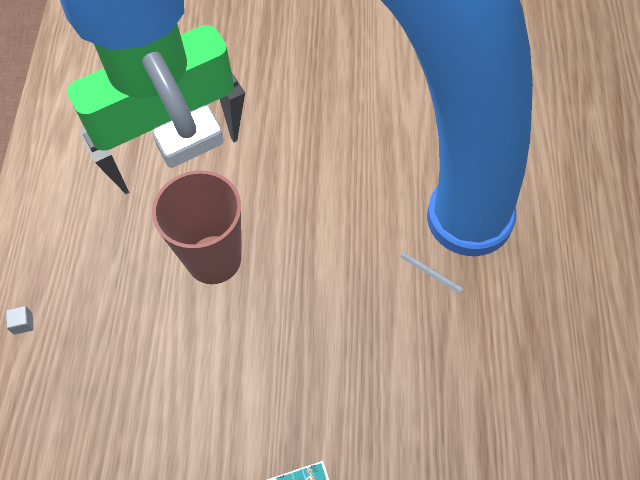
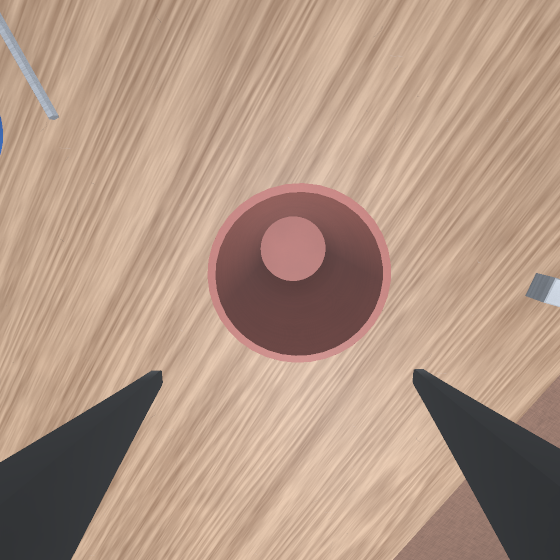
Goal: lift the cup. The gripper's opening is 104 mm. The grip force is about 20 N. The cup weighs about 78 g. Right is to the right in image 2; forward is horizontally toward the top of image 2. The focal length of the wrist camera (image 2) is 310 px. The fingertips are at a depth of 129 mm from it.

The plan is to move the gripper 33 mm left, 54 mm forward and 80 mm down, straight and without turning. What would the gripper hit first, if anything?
The cup
